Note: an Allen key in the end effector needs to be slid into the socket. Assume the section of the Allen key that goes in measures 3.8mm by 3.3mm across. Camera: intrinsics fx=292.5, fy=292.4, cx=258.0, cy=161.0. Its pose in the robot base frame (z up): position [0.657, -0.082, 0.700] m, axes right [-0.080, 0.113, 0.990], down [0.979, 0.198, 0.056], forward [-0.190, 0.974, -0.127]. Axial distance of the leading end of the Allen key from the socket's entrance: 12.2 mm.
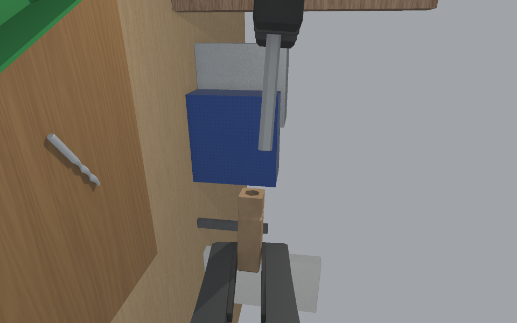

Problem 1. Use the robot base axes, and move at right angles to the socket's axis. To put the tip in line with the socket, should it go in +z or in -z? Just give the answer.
-z
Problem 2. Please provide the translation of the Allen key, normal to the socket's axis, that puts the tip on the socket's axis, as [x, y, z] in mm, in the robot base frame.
[0.4, -1.0, -3.0]
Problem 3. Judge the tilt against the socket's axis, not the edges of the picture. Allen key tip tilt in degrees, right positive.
-1.9
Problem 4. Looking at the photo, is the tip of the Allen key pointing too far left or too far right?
It's pointing too far left.
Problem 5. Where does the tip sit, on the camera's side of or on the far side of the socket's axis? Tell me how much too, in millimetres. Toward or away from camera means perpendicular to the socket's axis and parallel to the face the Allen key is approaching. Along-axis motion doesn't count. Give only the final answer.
far side, 1 mm
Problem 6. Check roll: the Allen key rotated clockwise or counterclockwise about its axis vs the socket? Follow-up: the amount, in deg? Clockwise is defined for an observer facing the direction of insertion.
Unclear from this view: probably between 32.0 degrees clockwise and 1.0 degrees counterclockwise. A closer look or another angle would help.
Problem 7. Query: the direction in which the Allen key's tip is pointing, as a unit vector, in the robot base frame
[0.95, 0.31, -0.03]
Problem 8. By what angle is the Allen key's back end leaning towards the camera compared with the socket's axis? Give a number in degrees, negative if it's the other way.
-8.7
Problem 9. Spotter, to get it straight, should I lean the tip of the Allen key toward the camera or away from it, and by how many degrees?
Away from the camera, 8.7°
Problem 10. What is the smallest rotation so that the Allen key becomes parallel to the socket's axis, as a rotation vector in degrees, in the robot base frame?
[1, -1, 9]
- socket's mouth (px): (252, 192)
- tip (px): (265, 150)
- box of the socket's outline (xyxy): [244, 190, 259, 195]
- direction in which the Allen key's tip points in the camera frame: [-0.07, 0.99, 0.13]
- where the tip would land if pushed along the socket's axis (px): (263, 192)
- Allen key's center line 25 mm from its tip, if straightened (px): (269, 52)
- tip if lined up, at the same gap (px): (253, 150)
